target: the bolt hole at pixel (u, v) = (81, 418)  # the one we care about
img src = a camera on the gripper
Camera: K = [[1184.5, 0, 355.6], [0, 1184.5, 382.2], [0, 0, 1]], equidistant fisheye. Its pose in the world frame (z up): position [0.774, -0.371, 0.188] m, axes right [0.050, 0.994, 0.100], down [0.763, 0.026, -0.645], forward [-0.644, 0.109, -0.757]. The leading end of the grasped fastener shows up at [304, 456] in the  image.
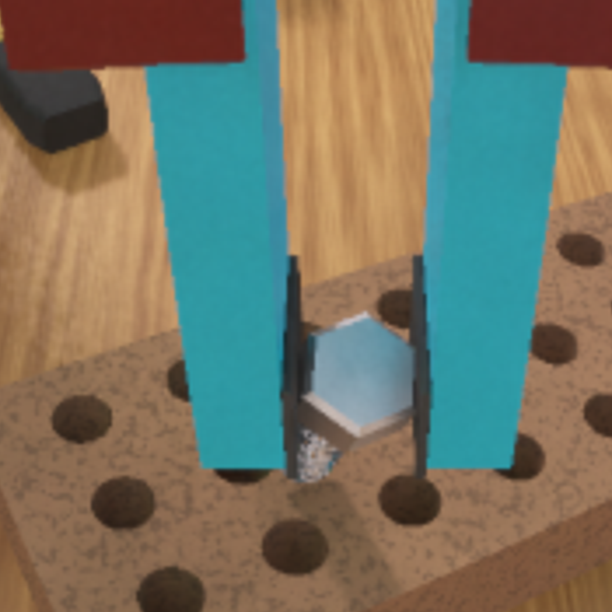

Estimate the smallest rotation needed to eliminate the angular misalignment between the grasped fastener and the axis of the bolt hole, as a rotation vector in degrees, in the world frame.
[6, -22, 0]
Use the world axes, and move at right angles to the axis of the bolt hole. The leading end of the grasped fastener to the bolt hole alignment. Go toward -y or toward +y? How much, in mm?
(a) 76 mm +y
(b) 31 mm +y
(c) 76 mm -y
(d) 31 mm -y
d
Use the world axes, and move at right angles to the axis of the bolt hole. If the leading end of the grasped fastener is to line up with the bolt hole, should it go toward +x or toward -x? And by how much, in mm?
-x, 8 mm
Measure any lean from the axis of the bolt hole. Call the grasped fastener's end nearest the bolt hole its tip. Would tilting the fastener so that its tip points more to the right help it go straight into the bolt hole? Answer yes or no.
yes
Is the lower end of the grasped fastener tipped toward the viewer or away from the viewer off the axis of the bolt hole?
away
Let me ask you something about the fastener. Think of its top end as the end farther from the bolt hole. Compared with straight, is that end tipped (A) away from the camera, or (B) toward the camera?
B
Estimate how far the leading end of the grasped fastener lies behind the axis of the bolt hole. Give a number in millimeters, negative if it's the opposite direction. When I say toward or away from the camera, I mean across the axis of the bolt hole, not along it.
-9
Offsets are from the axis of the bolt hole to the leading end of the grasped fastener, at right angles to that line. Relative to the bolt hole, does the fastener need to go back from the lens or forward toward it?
Back from the lens, 9 mm.
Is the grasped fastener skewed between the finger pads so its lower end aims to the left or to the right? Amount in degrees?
left, 12°
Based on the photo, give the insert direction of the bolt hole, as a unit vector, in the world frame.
[0.00, 0.00, -1.00]
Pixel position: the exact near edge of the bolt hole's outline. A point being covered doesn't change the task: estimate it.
[80, 443]
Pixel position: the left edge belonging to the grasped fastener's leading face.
[276, 456]
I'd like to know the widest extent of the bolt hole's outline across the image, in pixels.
62 px
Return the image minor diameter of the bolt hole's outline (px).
48 px
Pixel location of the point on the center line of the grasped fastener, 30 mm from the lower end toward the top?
[350, 390]
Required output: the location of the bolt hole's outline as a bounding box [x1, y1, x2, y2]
[51, 394, 112, 443]
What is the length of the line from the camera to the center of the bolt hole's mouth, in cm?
16.9 cm
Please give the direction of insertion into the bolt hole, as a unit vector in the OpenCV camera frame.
[-0.10, 0.65, 0.76]
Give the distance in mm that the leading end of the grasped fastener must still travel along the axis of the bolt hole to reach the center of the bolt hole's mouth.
3 mm
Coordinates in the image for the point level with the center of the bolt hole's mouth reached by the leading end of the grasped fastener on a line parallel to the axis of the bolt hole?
[302, 469]
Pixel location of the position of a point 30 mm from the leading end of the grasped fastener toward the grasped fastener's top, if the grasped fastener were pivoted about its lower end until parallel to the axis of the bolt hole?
[321, 302]
